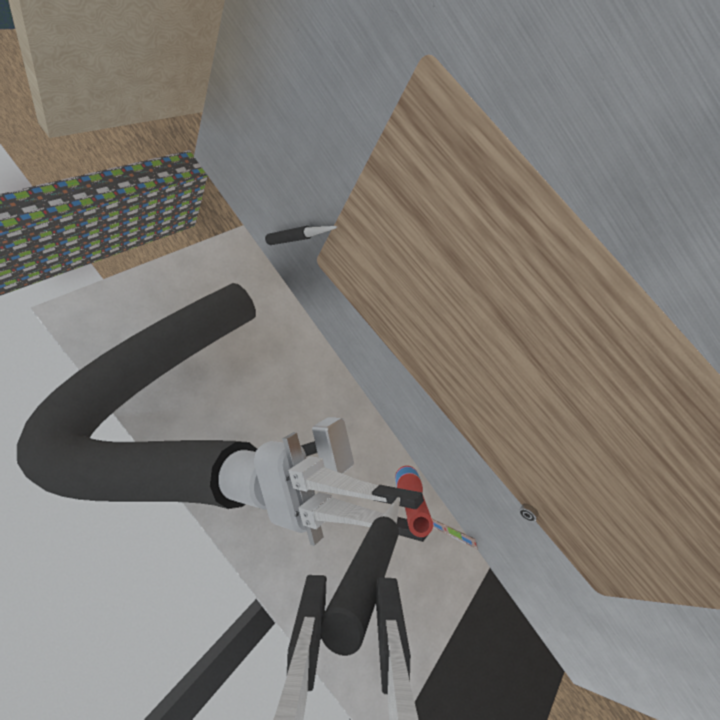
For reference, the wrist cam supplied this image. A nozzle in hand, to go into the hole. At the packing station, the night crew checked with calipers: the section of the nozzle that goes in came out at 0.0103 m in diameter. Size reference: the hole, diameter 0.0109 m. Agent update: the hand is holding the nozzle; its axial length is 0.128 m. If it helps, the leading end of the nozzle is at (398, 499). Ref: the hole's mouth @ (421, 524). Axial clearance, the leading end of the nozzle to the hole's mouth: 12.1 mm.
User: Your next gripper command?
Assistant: Swing the nozzle's rear end 11 degrees right and 6 degrees away from the camera, pivoting on its tip. Shift the nozzle 10.1 mm right and 25.0 mm away from the camera. Then slide it straight in.

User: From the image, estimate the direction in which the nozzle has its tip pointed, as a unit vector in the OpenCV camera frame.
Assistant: [0.24, 0.03, 0.97]

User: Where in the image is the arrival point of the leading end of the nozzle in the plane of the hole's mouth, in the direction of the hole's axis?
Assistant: (397, 491)
